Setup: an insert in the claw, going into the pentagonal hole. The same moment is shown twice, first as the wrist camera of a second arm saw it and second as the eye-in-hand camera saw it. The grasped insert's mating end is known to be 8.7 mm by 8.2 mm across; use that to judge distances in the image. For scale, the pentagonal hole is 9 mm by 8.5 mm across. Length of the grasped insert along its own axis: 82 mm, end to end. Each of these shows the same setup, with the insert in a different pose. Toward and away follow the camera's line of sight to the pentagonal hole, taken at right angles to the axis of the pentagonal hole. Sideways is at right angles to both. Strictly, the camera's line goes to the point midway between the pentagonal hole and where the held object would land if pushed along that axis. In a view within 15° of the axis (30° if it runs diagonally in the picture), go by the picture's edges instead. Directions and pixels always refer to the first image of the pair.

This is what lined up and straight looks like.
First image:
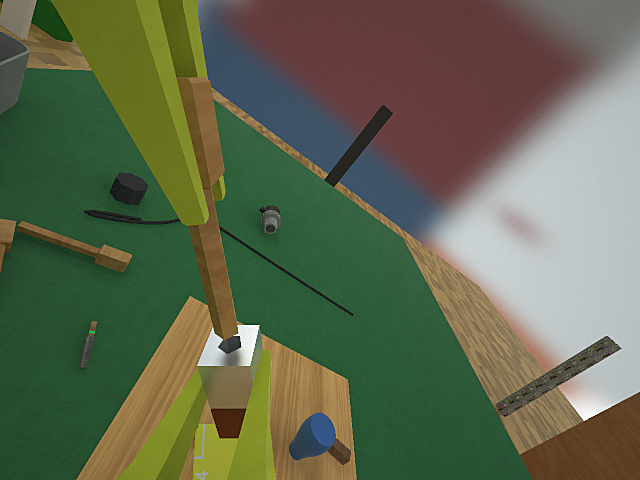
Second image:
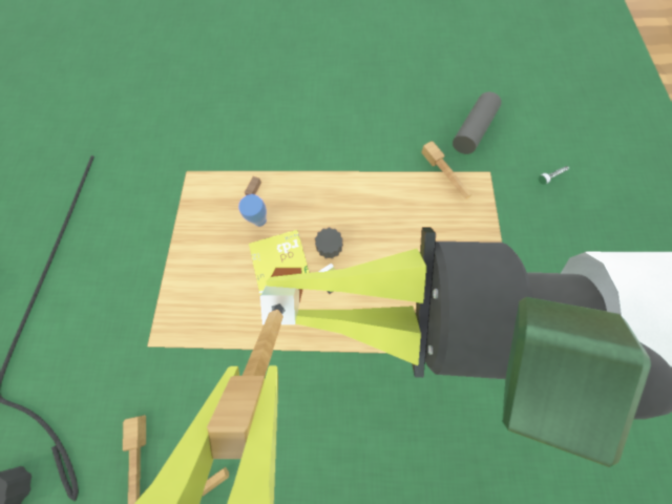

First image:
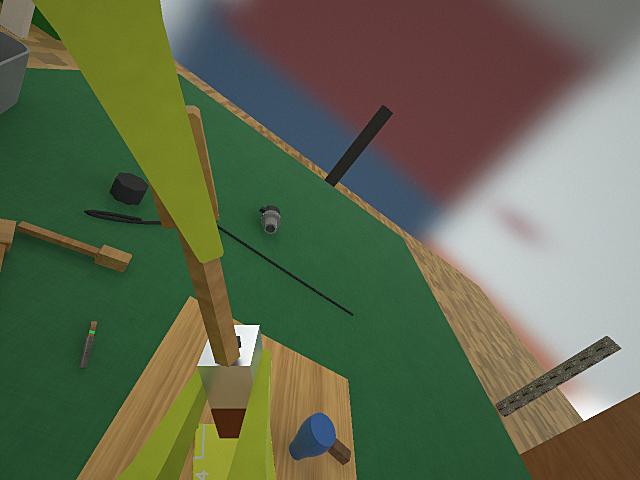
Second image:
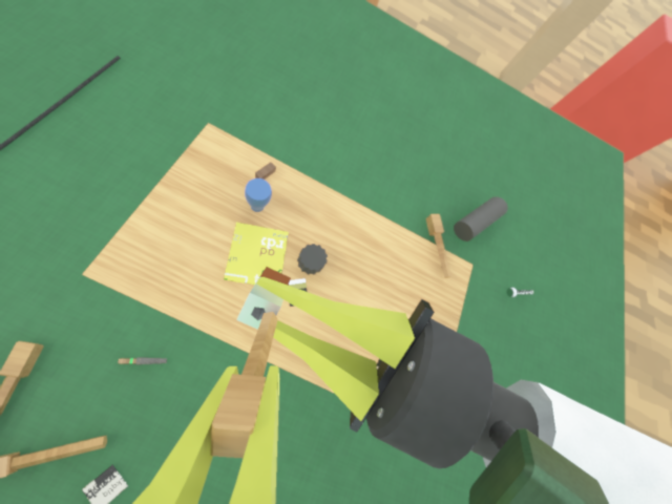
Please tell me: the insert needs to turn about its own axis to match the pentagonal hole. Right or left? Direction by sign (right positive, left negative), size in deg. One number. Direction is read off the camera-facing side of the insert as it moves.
-19

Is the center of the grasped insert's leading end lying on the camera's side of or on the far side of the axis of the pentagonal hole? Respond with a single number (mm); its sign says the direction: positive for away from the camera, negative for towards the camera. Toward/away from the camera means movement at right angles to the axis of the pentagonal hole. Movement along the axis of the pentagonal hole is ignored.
-6.6

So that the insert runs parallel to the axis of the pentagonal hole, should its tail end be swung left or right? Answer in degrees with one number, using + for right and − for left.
1

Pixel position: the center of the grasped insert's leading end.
(227, 356)

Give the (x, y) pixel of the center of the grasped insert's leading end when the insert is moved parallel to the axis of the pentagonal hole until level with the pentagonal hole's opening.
(228, 359)
